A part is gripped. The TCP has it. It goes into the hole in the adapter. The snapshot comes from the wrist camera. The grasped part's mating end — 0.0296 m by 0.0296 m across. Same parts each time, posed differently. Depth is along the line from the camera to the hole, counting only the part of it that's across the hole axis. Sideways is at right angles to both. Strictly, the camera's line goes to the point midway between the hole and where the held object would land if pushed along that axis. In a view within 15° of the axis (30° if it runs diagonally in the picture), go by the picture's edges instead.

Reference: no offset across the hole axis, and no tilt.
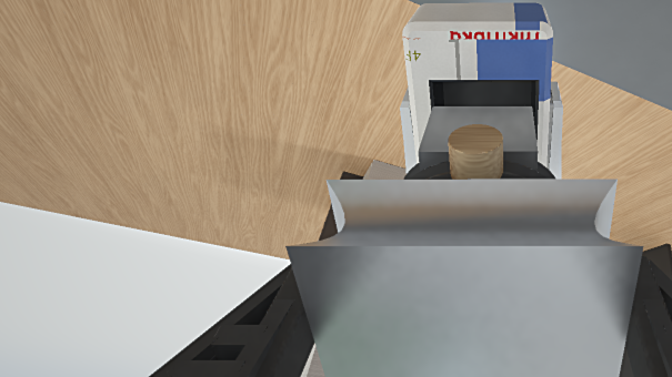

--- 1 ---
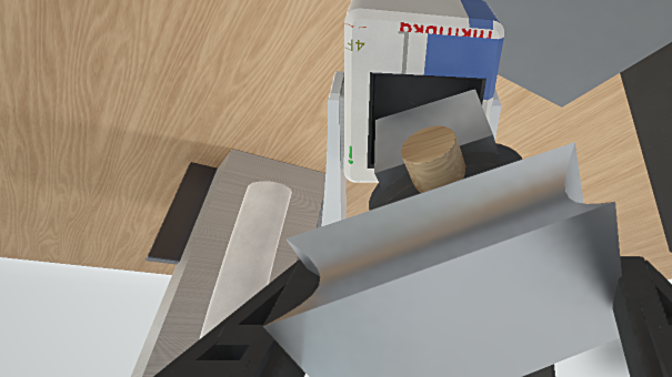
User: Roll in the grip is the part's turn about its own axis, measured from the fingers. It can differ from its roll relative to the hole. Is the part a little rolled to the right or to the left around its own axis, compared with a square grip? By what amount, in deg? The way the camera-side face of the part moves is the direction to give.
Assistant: 11.5° left

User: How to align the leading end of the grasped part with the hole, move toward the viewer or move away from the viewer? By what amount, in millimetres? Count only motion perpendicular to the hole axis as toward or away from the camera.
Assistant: 1 mm toward

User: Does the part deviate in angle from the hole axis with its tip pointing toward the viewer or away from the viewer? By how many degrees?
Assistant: 1.0° toward

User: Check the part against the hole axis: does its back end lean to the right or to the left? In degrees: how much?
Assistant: 1.5° right

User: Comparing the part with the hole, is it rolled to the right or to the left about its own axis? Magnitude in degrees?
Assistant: 21.7° left

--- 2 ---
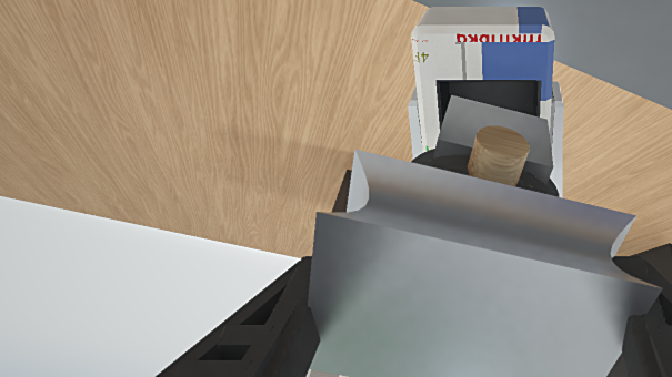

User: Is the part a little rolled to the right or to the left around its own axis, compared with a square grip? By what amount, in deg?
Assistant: 15.3° right

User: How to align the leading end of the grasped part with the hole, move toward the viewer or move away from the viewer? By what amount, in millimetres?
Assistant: 3 mm away

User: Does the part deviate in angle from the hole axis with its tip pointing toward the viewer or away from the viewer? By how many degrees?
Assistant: 0.4° toward

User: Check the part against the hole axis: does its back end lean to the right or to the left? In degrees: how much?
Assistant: 1.2° left

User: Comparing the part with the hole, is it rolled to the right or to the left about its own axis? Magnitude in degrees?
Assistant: 15.3° right

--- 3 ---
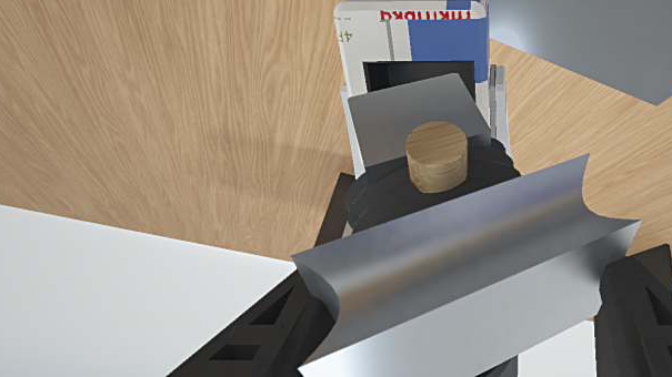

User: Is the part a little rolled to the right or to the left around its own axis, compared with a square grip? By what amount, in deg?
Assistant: 3.6° right

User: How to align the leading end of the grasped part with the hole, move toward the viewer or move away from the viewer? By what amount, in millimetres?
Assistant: 6 mm away

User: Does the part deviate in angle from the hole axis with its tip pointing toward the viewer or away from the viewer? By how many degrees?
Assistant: 4.8° toward

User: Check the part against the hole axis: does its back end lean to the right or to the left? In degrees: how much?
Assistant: 29.0° right

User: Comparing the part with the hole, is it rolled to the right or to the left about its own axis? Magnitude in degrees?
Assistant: 0.3° right

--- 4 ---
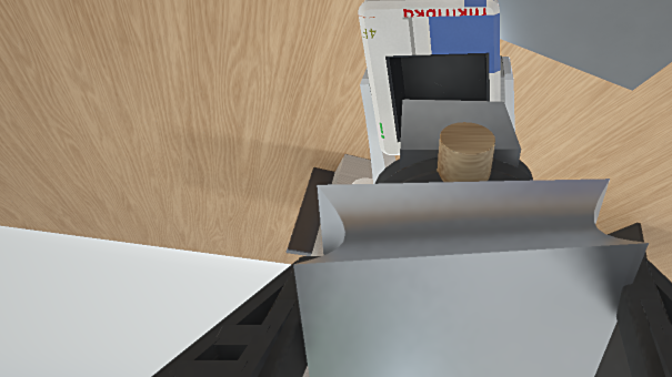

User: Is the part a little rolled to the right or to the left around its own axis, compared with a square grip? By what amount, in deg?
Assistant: 7.9° right

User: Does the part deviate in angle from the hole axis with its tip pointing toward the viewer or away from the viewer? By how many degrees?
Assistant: 1.1° toward

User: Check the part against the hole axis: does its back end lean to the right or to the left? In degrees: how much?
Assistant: 6.7° right

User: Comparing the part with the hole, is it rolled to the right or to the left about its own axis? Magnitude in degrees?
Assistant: 7.5° right

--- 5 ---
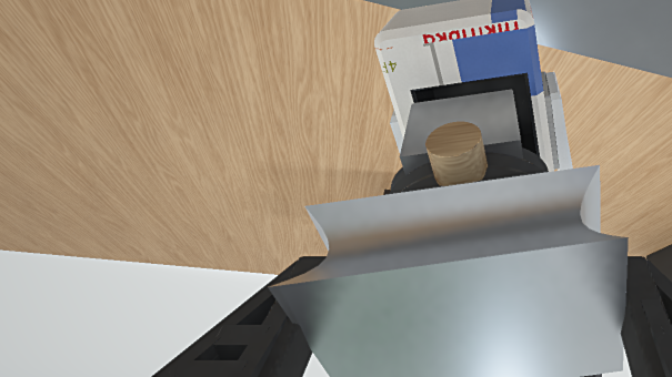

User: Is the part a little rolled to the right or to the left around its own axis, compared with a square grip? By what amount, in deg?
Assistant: 7.1° left

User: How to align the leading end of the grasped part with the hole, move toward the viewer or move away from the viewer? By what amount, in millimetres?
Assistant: 0 mm

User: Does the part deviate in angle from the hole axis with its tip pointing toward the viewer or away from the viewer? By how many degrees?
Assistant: 4.8° toward

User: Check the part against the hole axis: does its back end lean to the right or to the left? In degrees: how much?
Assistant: 4.4° right

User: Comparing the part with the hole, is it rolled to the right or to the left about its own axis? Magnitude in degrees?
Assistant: 1.7° right

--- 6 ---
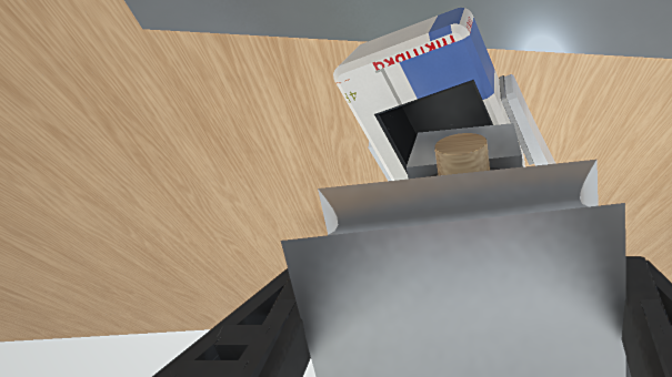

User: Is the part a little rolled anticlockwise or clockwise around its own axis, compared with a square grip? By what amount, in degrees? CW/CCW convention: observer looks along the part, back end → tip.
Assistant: 4.5° anticlockwise

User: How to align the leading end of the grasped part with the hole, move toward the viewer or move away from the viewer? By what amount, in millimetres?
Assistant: 2 mm toward

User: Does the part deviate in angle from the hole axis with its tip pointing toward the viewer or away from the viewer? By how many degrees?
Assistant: 8.2° away

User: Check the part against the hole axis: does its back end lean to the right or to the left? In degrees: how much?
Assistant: 1.7° right

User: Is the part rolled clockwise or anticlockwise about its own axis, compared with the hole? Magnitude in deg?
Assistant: 16.0° clockwise

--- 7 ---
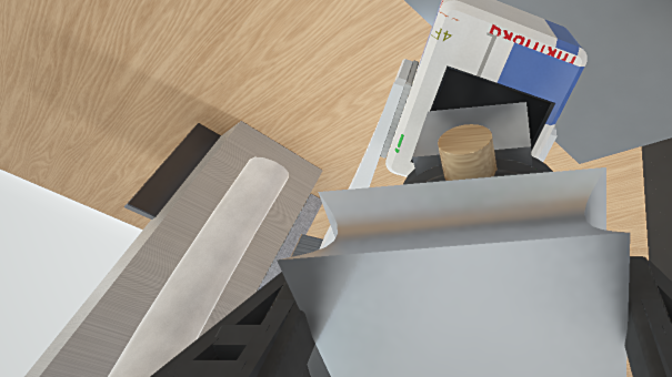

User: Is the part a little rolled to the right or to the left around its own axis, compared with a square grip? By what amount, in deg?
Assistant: 6.0° left

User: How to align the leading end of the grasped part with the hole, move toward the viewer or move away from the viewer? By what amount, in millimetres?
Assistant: 3 mm toward

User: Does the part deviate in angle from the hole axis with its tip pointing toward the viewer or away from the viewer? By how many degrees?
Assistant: 1.5° toward

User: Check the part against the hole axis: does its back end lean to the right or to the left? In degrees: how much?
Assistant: 4.6° left

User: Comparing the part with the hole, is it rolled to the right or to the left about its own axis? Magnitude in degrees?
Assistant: 28.5° left
